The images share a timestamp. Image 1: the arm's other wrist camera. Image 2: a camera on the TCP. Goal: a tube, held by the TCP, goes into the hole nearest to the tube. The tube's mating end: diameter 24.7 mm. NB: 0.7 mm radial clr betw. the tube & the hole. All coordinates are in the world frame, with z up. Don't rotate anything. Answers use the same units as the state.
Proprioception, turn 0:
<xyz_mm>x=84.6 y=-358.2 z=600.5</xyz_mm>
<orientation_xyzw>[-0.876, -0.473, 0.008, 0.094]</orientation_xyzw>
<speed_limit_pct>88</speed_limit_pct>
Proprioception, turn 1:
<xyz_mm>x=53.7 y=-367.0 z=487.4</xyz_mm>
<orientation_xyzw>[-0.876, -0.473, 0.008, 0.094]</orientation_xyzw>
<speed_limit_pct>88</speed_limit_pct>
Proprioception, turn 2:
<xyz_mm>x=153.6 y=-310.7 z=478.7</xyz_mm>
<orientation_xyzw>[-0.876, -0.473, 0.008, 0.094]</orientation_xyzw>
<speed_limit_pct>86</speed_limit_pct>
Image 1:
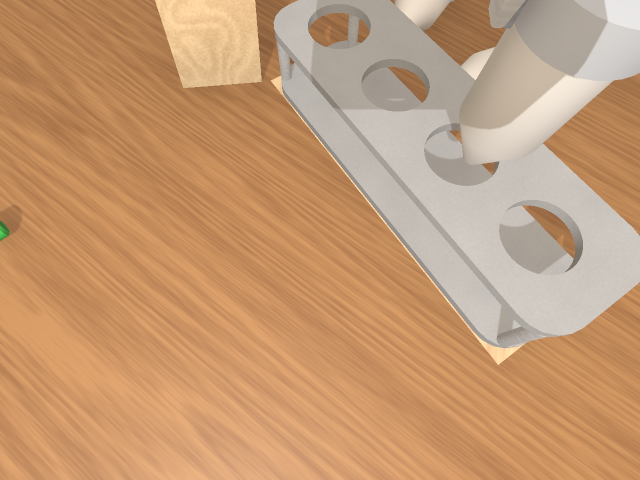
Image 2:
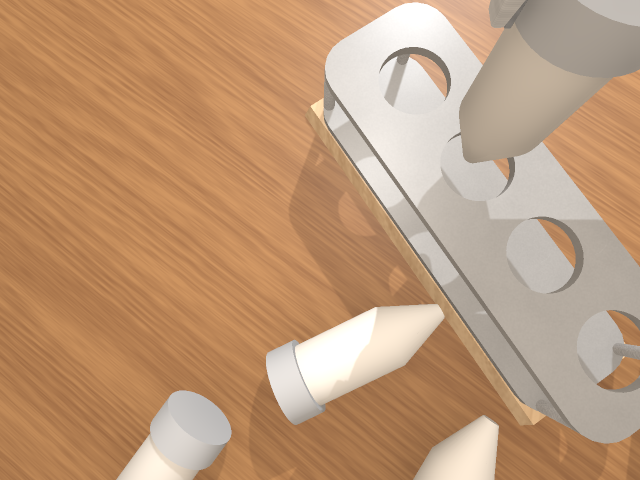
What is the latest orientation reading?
[-0.876, -0.473, 0.008, 0.094]
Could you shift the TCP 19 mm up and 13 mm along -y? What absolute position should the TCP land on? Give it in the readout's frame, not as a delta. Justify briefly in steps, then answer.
Now at x=153.6 y=-310.7 z=478.7
Move by x=0.0 y=-13.0 z=19.0
x: 153.6 + 0.0 = 153.6
y: -310.7 - 13.0 = -323.7
z: 478.7 + 19.0 = 497.7
=> x=153.6 y=-323.7 z=497.7
